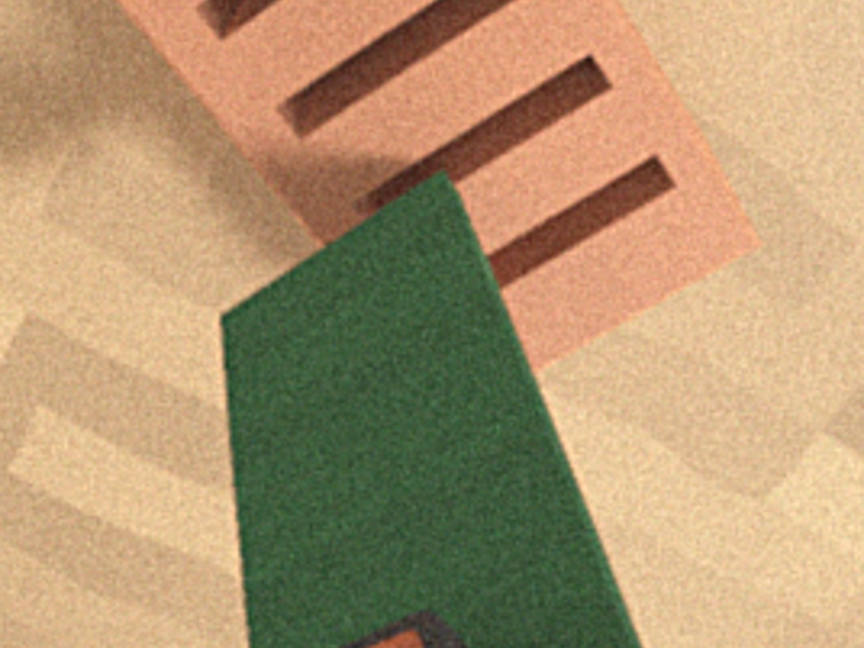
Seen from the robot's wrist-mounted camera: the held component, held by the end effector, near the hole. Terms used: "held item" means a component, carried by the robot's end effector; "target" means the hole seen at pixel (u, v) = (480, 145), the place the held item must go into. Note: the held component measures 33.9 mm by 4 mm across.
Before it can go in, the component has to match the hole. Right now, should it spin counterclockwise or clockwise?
counterclockwise
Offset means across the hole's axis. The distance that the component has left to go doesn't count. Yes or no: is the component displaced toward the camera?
No
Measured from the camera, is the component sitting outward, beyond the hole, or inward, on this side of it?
Outward
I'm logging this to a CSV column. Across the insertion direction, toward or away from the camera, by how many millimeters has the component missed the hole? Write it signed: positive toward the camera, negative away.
-13.6
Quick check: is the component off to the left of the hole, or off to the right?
It's off to the left.
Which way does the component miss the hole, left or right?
left
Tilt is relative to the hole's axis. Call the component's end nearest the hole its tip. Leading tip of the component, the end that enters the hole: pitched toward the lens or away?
Toward the lens
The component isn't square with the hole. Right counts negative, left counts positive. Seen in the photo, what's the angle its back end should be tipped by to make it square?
10°
